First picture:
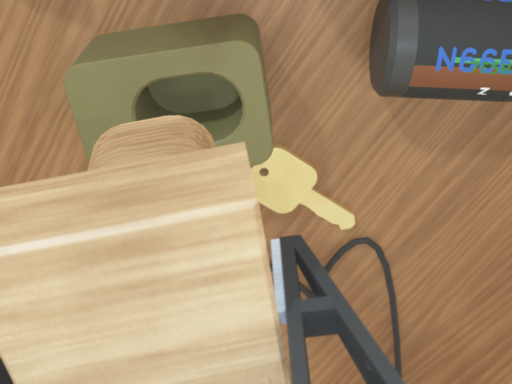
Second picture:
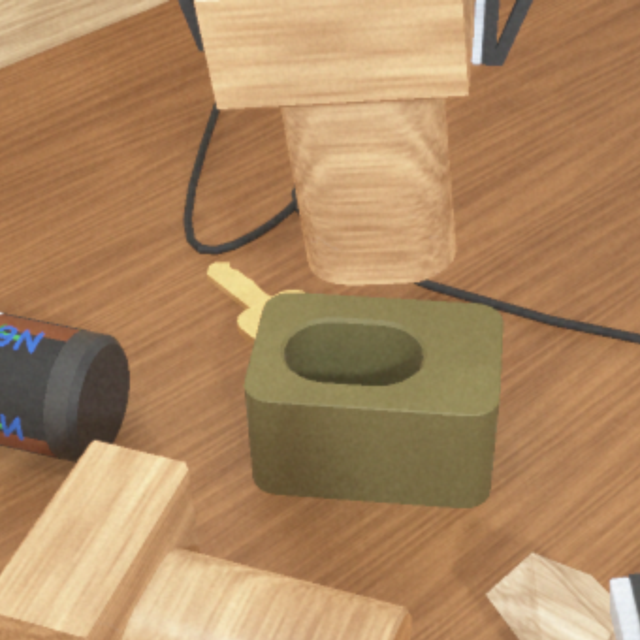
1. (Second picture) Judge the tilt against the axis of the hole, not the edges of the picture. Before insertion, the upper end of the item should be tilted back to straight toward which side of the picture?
Right

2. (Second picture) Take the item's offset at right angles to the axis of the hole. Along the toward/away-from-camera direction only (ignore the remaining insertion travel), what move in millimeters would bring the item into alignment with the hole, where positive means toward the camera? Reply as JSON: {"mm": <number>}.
{"mm": -0.8}

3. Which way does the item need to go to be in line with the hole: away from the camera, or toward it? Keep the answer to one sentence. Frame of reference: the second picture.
It needs to go away from the camera.

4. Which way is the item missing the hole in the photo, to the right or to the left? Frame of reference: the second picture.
It's missing it to the right.
